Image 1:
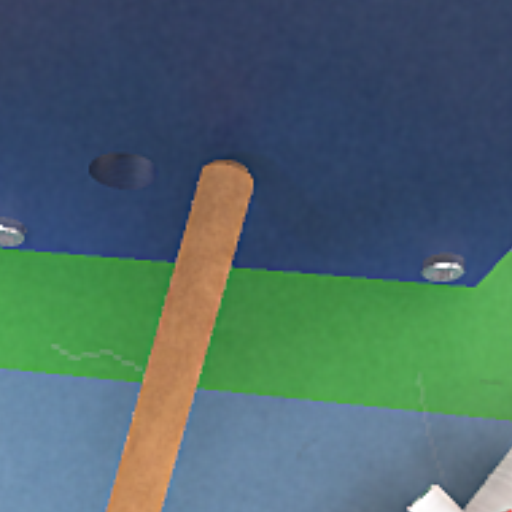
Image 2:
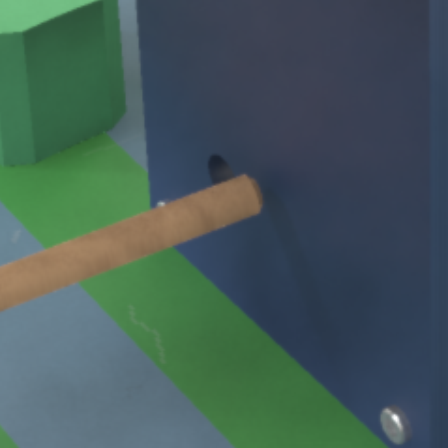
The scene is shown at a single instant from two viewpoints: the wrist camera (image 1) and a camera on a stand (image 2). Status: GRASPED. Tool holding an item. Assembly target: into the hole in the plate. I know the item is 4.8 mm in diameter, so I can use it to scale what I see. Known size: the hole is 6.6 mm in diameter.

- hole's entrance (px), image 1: [123, 171]
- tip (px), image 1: [230, 168]
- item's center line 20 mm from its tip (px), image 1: [167, 389]
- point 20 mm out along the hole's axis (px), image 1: [106, 383]
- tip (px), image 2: [257, 191]
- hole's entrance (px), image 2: [223, 179]
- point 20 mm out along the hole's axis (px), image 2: [82, 243]
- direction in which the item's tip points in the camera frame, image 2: [0.92, -0.32, 0.25]
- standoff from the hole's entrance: 1.5 mm
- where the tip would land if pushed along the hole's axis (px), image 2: [267, 187]
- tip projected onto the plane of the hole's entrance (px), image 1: [231, 152]
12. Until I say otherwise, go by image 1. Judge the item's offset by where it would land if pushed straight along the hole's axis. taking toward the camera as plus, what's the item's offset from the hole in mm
+4.5 mm
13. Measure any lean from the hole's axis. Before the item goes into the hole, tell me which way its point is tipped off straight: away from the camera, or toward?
Toward
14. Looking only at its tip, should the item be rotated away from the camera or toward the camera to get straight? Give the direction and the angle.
Away from the camera, 5.2°
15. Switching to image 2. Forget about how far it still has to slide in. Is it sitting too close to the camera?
Yes
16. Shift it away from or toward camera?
Away
